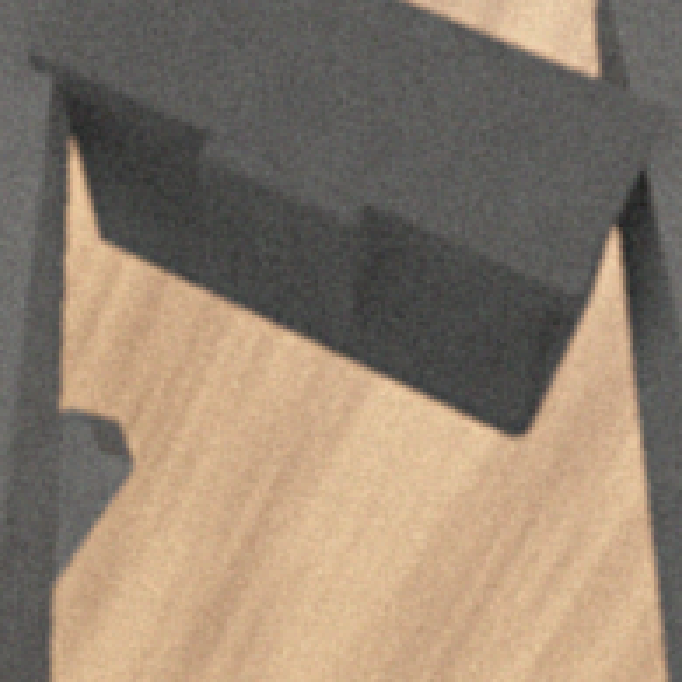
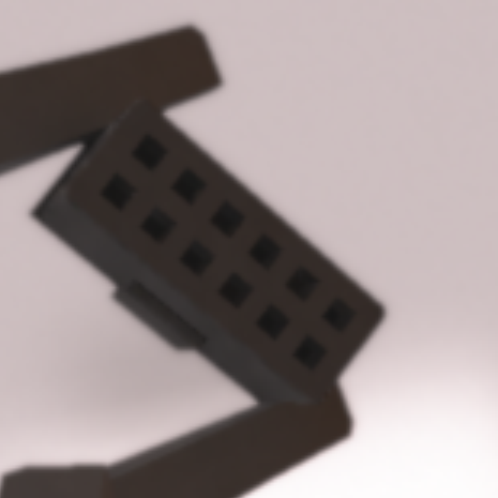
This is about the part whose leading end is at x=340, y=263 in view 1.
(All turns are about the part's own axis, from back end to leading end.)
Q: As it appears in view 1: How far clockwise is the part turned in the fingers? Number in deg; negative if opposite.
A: 29

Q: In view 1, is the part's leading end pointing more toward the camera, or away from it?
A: away

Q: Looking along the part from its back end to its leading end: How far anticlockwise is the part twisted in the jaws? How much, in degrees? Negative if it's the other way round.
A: -29

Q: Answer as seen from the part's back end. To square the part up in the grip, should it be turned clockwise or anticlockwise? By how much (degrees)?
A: 29° anticlockwise
